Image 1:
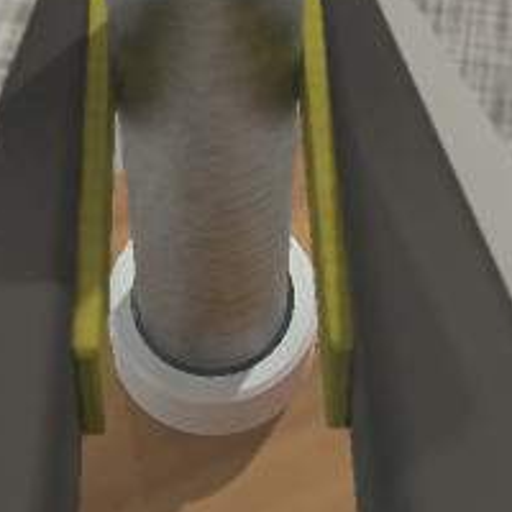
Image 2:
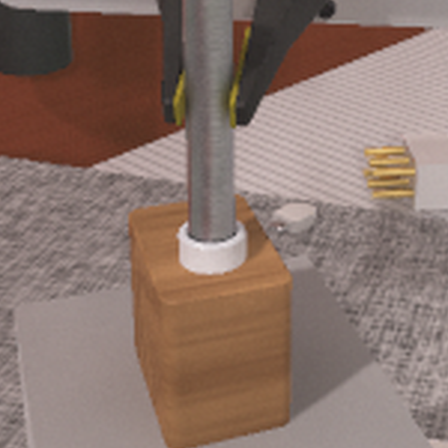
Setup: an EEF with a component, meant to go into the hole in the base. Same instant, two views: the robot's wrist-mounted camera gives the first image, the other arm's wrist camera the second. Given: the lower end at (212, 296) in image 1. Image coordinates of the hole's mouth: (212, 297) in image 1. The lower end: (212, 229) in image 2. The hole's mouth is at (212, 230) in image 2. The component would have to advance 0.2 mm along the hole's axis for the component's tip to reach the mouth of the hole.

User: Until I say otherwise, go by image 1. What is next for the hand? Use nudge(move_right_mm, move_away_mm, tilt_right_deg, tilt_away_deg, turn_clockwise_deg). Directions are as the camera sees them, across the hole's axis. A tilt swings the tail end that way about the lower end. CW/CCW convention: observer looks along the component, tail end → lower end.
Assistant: nudge(0.0, 0.0, 0, 0, 0)

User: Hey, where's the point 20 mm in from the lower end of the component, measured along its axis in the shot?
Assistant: (208, 137)

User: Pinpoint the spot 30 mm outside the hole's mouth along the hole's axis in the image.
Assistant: (205, 33)

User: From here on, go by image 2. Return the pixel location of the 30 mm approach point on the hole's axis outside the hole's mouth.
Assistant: (209, 82)

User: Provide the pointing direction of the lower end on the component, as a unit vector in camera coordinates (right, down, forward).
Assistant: [-0.05, 0.93, 0.37]

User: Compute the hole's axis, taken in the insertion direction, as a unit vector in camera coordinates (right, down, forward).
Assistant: [-0.05, 0.93, 0.37]

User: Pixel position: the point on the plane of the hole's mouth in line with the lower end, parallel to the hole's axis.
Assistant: (212, 230)

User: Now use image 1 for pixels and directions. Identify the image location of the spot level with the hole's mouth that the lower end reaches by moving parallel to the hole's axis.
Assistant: (212, 297)
